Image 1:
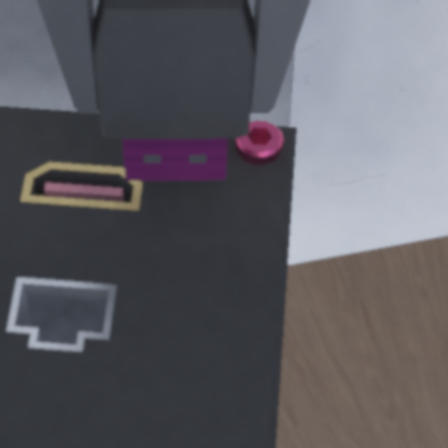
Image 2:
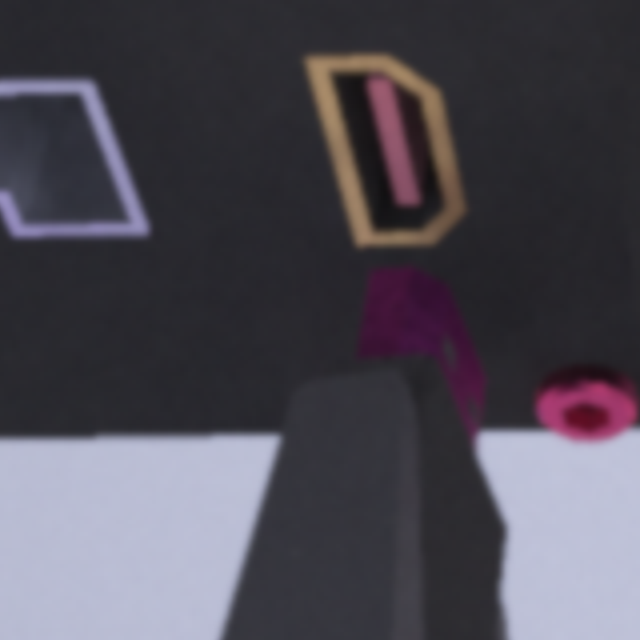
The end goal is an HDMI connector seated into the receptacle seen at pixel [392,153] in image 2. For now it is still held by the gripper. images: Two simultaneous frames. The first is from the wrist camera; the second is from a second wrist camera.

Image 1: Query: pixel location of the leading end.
(175, 169)

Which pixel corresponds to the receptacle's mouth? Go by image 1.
(82, 185)

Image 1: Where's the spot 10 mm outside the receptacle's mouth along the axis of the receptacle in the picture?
(75, 131)

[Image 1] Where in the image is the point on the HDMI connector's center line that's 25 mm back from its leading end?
(173, 9)

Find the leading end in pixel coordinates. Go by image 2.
(434, 332)

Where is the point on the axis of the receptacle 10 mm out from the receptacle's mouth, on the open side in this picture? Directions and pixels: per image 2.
(371, 277)

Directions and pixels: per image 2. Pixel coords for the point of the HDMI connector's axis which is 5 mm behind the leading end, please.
(425, 394)

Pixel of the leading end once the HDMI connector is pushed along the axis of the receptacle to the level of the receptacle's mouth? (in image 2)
(440, 291)

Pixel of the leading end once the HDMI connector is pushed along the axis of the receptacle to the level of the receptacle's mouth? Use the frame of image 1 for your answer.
(175, 187)

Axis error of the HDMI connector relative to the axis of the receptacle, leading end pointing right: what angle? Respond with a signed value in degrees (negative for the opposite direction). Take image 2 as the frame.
0

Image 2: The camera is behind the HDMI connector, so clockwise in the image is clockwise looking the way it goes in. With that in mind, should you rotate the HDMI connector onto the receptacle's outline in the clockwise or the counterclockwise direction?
Rotate it in the clockwise direction.

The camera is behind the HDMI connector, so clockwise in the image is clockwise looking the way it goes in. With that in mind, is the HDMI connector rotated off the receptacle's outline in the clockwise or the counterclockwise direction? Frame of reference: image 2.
It's rotated off in the counterclockwise direction.

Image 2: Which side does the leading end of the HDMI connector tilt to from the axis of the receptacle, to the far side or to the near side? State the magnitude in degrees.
0°

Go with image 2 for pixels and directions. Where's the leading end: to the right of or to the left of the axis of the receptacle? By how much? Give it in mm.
right, 4.3 mm

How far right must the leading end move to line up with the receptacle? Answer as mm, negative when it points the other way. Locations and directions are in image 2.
-4.3

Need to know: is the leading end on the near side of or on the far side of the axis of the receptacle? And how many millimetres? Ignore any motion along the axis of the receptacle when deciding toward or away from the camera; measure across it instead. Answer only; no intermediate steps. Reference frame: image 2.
far side, 12.7 mm

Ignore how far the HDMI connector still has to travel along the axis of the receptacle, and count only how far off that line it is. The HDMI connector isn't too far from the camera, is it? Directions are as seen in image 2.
Yes, it is.
